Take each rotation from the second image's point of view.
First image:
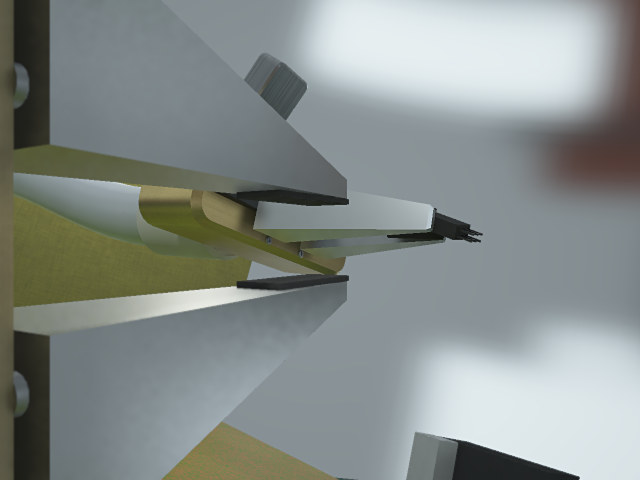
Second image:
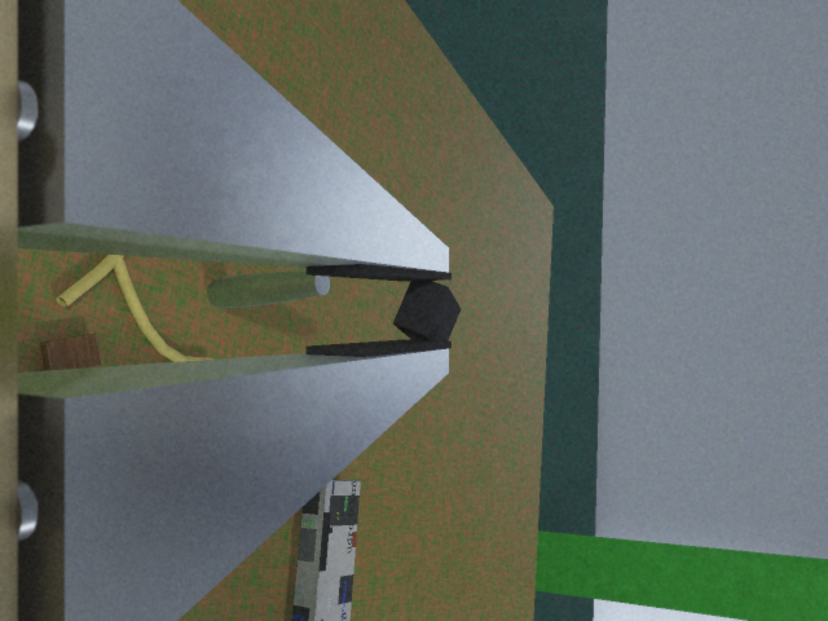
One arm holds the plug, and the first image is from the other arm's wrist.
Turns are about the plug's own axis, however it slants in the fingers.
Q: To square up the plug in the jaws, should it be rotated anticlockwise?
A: Yes

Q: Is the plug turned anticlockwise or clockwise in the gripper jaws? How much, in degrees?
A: Clockwise, 21 deg
